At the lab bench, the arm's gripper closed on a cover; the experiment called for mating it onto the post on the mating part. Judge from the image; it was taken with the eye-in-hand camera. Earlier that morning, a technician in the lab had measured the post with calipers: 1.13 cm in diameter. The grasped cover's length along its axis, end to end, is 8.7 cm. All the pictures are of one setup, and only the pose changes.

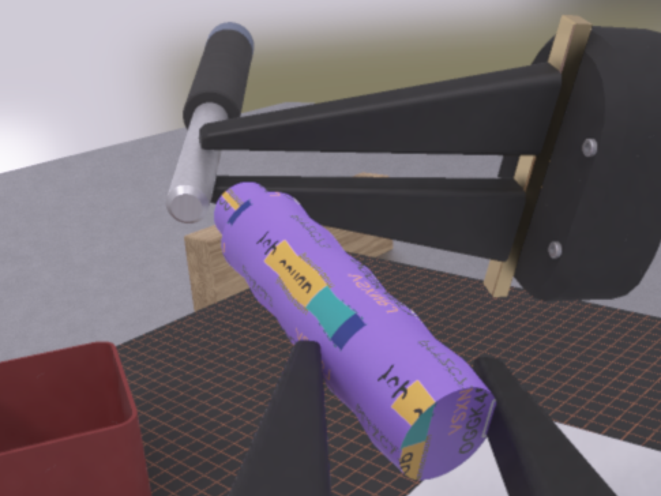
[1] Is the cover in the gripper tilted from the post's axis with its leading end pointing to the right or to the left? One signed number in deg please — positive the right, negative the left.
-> -28

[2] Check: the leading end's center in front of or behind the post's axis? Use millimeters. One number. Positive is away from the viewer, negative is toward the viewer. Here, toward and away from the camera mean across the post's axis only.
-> -5

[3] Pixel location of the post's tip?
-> [186, 207]

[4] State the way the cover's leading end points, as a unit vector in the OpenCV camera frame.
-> [-0.44, -0.49, 0.75]

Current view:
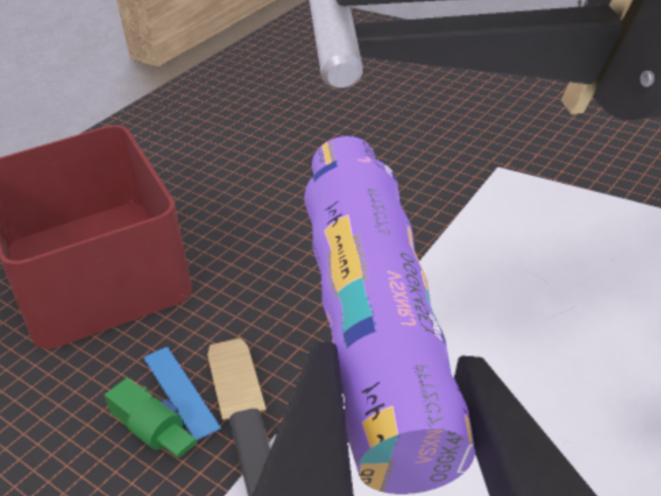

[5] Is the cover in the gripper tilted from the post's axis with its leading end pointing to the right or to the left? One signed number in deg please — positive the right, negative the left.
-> -3

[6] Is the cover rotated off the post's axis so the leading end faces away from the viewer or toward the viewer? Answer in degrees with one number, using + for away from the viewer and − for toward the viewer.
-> 7

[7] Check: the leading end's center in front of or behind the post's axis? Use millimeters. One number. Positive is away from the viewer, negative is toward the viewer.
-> 2

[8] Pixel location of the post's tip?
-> [342, 75]

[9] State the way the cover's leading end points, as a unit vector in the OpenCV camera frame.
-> [-0.09, -0.69, 0.72]

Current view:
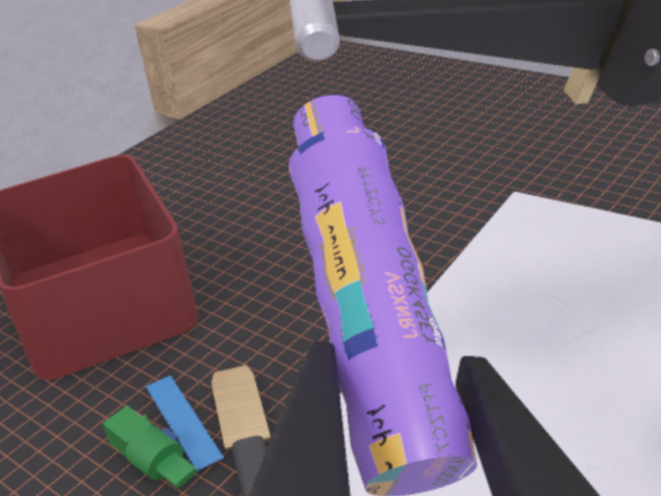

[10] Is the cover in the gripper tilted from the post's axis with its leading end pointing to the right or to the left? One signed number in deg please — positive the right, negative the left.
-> -4

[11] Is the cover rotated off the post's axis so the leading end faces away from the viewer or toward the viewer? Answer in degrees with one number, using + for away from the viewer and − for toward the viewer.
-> -11

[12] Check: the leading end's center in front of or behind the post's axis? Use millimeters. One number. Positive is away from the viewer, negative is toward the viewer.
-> 3

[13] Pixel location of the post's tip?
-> [318, 45]

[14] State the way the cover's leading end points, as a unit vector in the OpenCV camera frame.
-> [-0.16, -0.83, 0.53]

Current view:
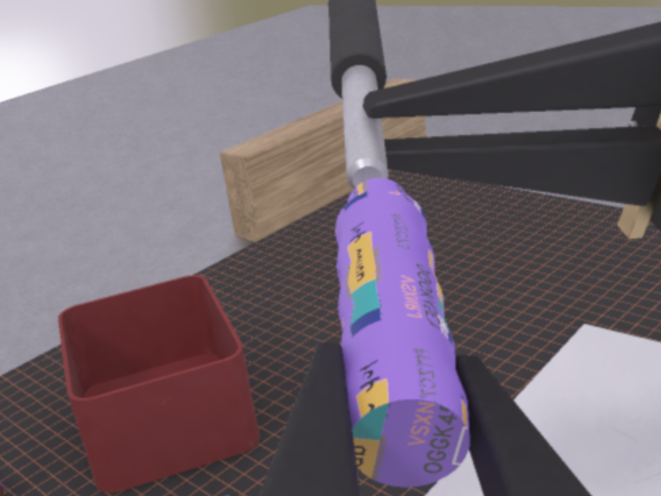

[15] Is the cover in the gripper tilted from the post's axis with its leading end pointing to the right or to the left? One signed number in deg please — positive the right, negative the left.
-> -1

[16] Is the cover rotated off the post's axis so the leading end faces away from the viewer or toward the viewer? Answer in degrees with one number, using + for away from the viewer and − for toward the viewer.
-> 7

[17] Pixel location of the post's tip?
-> [367, 179]

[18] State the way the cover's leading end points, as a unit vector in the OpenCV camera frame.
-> [0.04, -0.53, 0.85]

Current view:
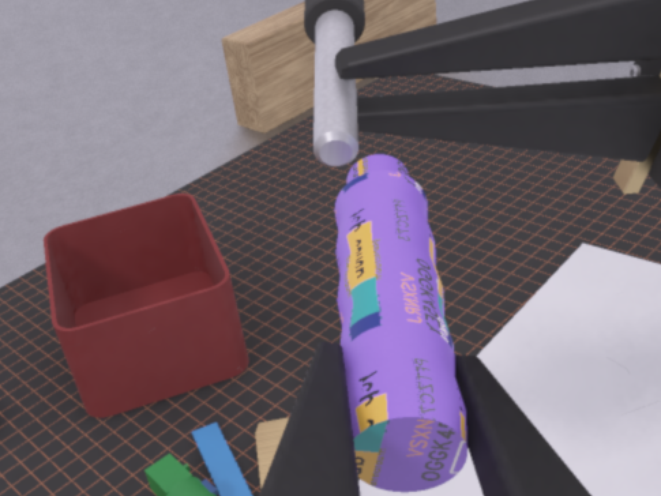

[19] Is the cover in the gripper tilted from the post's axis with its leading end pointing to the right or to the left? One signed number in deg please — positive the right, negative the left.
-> -1

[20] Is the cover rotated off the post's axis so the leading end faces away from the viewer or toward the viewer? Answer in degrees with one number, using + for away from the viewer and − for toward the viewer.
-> 8

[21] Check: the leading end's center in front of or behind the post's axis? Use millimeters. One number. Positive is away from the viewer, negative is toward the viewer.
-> 9

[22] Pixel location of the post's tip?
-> [335, 153]

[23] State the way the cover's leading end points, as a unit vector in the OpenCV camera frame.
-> [0.04, -0.62, 0.78]

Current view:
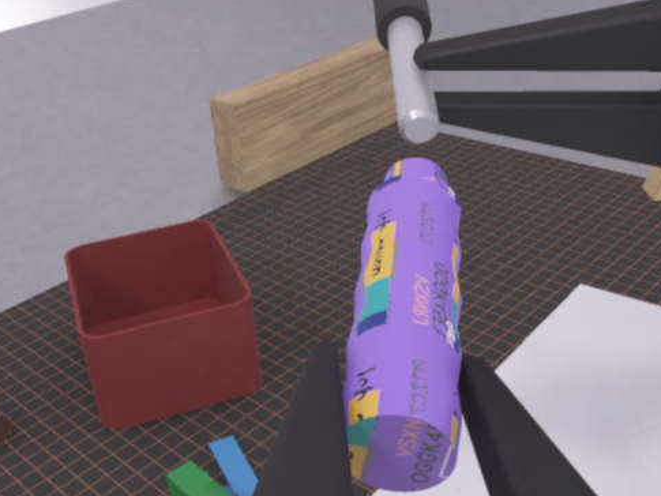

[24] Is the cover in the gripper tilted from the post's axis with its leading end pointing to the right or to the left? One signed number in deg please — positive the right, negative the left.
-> 6

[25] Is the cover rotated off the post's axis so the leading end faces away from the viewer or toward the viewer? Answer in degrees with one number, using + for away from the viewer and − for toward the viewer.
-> 5

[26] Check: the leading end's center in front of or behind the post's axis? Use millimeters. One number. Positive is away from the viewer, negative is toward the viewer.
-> -2

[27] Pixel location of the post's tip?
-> [419, 129]

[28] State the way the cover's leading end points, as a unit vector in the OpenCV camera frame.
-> [0.17, -0.61, 0.77]

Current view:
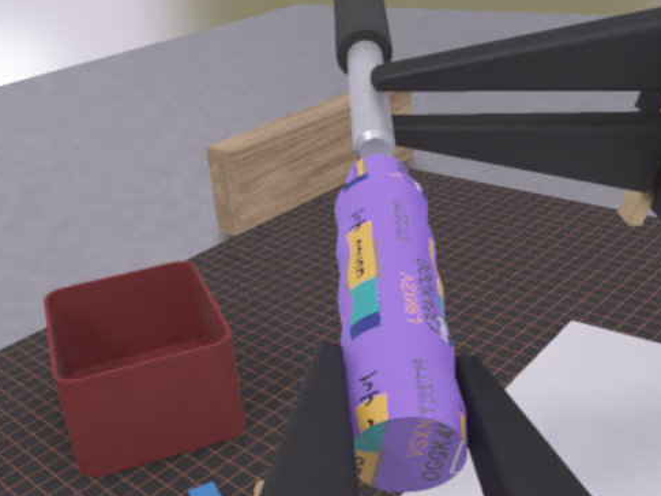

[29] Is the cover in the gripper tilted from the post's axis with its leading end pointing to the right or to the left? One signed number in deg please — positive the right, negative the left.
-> 0

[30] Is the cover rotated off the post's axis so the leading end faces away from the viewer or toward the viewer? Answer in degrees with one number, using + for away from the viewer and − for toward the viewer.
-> 0

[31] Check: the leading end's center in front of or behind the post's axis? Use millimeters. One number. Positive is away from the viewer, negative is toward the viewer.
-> 0

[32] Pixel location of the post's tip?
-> [374, 151]

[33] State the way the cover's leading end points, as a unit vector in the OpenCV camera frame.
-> [0.04, -0.62, 0.78]
